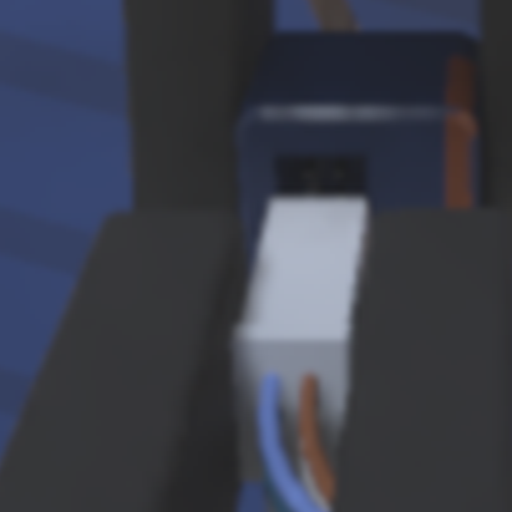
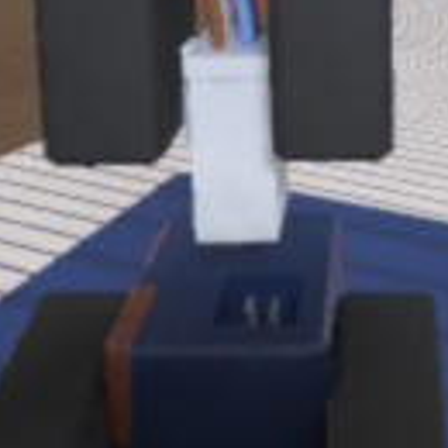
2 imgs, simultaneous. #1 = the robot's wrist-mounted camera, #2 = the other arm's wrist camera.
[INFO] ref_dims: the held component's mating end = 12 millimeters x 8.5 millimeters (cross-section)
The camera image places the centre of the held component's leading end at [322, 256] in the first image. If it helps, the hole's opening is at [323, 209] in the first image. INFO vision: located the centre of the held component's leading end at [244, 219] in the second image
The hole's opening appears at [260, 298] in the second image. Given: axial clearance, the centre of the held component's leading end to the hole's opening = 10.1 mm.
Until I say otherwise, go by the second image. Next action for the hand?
Move the held component 2 mm to the right and 2 mm away from the viewer. Then slide it straight in.
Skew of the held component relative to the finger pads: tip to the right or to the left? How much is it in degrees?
0.0°
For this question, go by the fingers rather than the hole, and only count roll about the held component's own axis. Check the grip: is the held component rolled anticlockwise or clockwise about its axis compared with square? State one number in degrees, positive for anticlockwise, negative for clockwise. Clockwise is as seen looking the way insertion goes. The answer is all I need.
0.0
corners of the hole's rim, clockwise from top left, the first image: [273, 153], [366, 154], [371, 264], [280, 263]
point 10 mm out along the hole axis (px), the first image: [308, 274]
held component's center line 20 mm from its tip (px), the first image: [293, 411]
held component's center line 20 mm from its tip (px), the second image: [237, 41]
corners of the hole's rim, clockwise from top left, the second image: [228, 273], [304, 273], [296, 325], [211, 325]
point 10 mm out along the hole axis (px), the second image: [259, 212]
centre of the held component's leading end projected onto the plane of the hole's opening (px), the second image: [245, 306]
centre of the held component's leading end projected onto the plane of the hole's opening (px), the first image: [335, 191]
